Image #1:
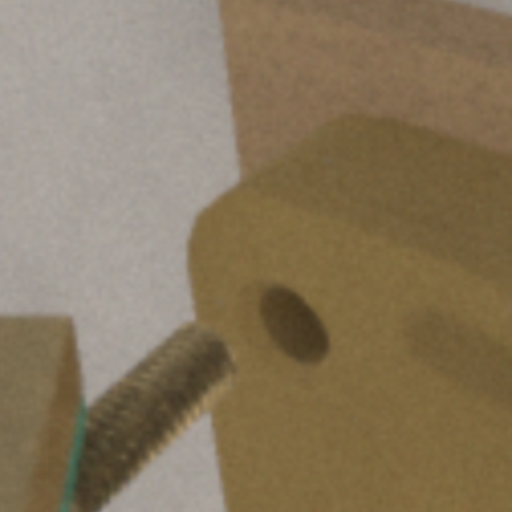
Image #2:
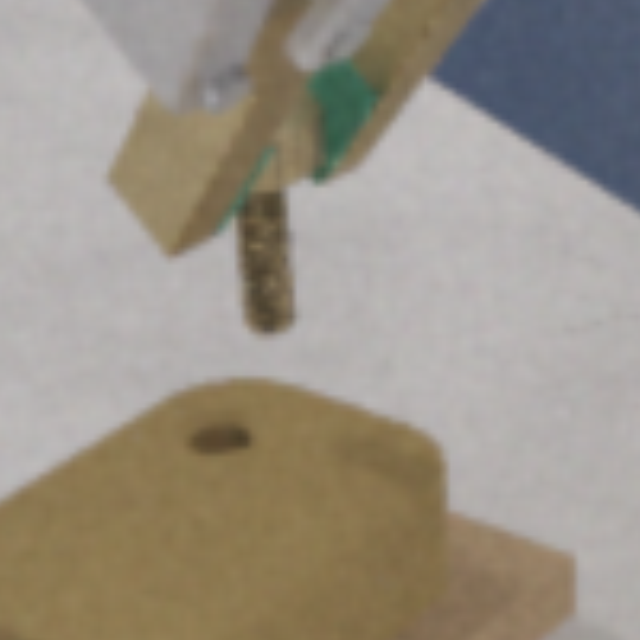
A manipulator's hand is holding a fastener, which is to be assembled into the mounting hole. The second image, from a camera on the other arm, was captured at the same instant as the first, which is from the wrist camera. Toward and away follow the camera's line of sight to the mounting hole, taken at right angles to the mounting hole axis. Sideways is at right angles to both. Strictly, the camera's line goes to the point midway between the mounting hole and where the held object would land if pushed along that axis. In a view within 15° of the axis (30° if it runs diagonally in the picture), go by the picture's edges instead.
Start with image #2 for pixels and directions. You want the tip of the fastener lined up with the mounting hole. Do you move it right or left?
Left
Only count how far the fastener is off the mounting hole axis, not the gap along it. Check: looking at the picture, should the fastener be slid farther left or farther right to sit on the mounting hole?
Farther left
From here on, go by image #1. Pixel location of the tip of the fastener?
(210, 353)
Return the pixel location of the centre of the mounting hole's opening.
(283, 334)
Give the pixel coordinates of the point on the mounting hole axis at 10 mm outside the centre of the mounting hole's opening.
(201, 399)
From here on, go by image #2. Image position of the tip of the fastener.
(270, 322)
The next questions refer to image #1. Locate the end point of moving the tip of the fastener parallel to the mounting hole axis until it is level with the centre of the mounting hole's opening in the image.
(307, 278)
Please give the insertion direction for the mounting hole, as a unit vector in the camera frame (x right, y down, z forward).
[0.61, -0.54, 0.58]
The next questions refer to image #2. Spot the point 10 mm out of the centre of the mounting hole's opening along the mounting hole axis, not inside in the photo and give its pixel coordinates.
(210, 349)
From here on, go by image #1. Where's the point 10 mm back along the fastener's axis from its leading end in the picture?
(119, 435)
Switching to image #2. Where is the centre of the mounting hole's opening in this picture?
(219, 430)
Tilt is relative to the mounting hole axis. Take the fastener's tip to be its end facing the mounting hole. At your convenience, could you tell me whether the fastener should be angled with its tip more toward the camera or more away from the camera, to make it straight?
Toward
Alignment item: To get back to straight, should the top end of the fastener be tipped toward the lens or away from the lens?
The top end should be tipped 3.6° away from the lens.
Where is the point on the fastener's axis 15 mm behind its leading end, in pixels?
(258, 196)
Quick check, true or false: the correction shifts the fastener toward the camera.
True
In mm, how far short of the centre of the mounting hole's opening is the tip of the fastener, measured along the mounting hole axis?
11.2 mm
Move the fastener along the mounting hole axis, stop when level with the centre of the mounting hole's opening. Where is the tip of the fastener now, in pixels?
(278, 413)
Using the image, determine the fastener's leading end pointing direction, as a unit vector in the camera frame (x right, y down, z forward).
[0.03, 0.74, 0.67]
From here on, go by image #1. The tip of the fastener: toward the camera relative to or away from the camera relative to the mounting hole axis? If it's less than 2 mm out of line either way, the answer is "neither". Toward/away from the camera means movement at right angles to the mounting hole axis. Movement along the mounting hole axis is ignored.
Toward
